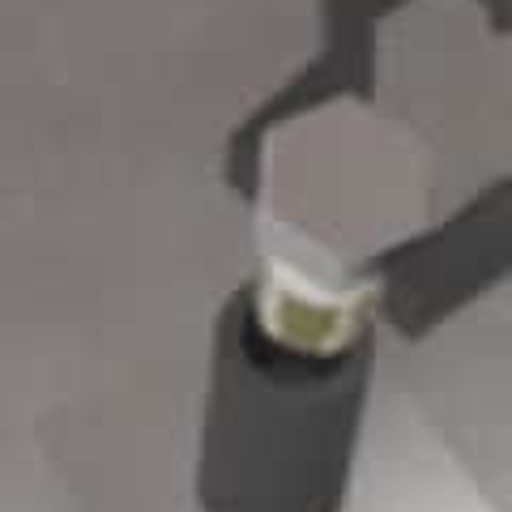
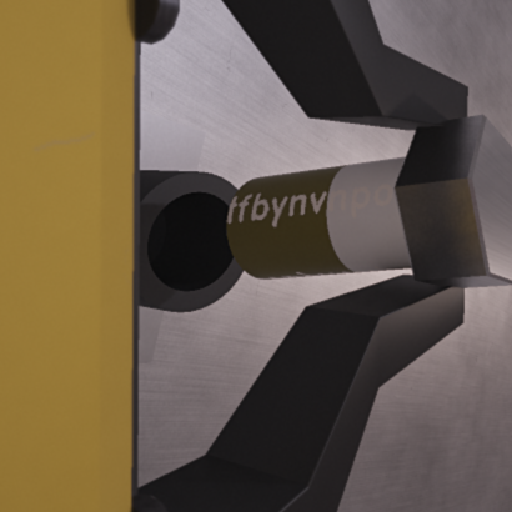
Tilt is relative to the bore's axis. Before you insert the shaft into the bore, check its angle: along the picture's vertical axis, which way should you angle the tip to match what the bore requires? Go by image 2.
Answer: Up
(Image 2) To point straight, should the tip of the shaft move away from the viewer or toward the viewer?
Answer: away
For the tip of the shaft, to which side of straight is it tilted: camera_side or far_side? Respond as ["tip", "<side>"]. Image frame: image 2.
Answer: ["tip", "camera_side"]
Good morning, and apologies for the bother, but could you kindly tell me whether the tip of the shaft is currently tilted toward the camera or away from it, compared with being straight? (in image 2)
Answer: Toward
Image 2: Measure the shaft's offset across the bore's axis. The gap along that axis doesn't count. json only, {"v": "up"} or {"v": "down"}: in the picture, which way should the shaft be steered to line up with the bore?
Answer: {"v": "down"}
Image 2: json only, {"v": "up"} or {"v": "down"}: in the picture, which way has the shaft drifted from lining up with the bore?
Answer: {"v": "up"}
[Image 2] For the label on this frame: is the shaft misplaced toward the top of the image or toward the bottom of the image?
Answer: Top
